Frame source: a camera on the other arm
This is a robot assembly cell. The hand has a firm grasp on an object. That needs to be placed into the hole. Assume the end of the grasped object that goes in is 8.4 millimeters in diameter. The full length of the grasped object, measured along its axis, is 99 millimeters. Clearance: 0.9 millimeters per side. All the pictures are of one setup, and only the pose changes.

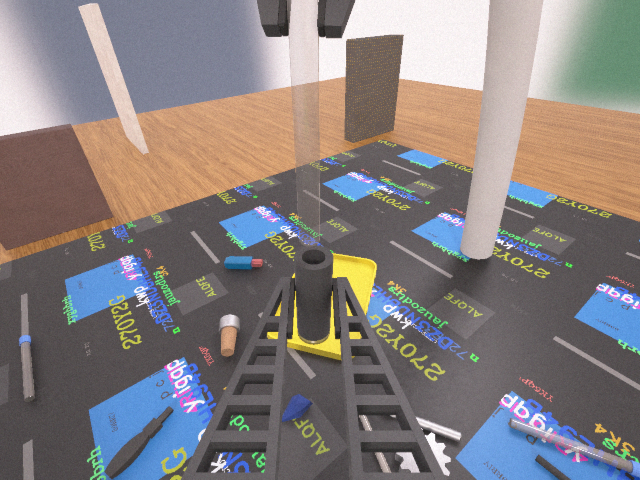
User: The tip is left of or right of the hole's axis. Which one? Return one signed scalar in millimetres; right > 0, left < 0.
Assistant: -1.6

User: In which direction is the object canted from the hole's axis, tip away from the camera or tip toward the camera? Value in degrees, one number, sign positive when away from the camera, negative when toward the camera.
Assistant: 0

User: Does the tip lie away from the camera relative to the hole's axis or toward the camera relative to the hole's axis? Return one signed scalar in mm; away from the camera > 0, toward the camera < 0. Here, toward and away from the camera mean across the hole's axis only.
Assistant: +0.2

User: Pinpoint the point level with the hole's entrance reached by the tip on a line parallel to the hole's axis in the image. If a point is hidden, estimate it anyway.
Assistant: (309, 256)

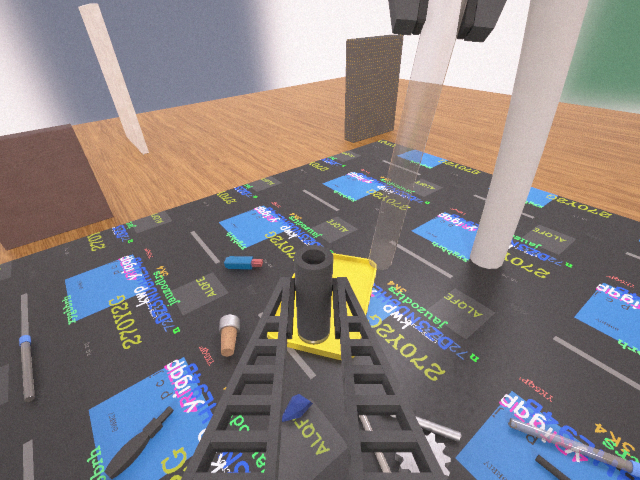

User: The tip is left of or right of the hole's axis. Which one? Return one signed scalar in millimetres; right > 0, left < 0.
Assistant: +25.5

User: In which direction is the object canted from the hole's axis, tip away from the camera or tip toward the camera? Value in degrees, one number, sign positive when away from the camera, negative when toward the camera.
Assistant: 0

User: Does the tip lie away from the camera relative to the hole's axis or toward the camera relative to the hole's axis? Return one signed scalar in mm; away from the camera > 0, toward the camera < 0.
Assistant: -11.9

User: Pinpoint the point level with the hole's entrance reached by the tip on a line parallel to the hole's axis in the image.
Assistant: (376, 281)

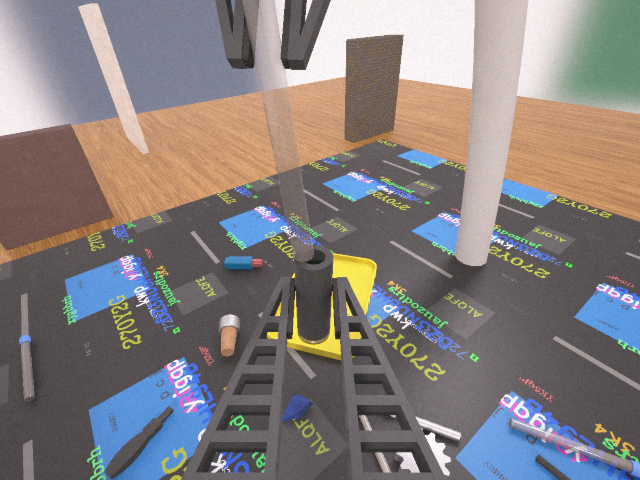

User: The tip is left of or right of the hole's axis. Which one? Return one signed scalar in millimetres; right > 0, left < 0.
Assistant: -4.0

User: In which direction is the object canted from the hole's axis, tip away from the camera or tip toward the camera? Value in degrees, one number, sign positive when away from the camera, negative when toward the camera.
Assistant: -1

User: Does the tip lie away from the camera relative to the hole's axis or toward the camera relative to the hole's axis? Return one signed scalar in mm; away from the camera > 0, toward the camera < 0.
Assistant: -0.3

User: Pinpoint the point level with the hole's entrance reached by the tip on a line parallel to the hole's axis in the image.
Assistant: (304, 257)

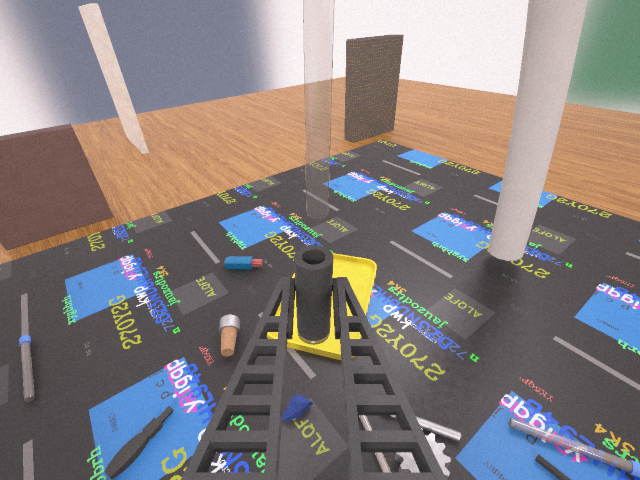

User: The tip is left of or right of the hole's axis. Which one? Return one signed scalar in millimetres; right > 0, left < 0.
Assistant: +1.3

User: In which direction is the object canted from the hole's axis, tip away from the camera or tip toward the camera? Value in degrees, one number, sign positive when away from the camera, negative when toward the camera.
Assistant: 0

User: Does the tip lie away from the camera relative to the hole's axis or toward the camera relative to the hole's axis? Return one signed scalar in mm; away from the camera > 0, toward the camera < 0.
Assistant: +0.2

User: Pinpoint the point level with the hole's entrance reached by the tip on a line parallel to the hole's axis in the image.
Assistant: (316, 256)

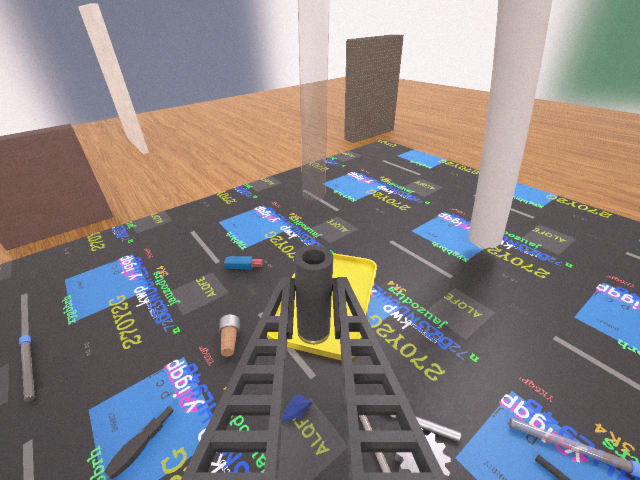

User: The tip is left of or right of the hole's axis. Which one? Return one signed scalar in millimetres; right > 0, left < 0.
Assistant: 0.0

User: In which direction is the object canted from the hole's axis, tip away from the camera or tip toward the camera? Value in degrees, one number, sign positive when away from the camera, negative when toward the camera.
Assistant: 0

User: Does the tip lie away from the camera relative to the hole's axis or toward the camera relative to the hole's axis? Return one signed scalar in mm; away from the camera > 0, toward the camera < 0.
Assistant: 0.0

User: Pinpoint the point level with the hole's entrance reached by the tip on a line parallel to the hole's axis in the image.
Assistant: (313, 256)
